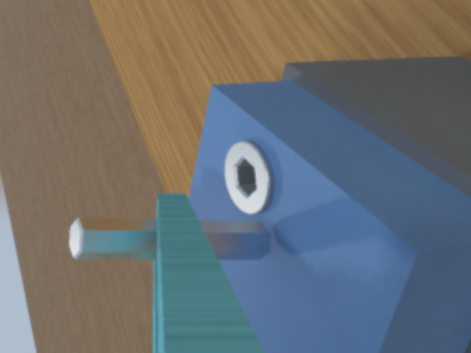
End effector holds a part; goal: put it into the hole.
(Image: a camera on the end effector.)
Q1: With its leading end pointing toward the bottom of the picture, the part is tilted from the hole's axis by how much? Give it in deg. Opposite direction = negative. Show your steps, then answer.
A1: Leading end at [262, 240]
30 mm back along its center line: [148, 239]
If it were straight, that would be at [150, 259]
The difference has a component of 20.7 px toward the top of the picture
At about 4.71 px/mm, that's 20.7 / 4.71 = 4.4 mm
Its tail end leans asin(4.4 / 30) = 8° that way, so its leading end points toward the bottom of the picture
=> 8
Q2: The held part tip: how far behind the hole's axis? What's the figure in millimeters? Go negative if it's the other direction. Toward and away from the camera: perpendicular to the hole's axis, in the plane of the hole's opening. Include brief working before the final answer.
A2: Leading end at [262, 240], hole at [244, 177]
Gap along the axis ≈ 0.7 mm
Pushed straight in, it lands at [264, 240]
Its miss has a component of 6.5 px toward the viewer
Scale that way ≈ 2.36 px/mm
Offset = 6.5 / 2.36 = 2.8 mm
=> -2.8
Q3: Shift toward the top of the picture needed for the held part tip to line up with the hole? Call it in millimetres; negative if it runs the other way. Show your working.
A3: Leading end at [262, 240], hole at [244, 177]
Gap along the axis ≈ 0.7 mm
Pushed straight in, it lands at [264, 240]
Its miss has a component of 65.0 px toward the bottom of the picture
Scale that way ≈ 4.21 px/mm
Offset = 65.0 / 4.21 = 15.4 mm
=> 15.4
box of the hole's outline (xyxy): [234, 159, 255, 195]
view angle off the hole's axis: 56°
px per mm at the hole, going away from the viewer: 2.3
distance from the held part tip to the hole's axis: 15.7 mm
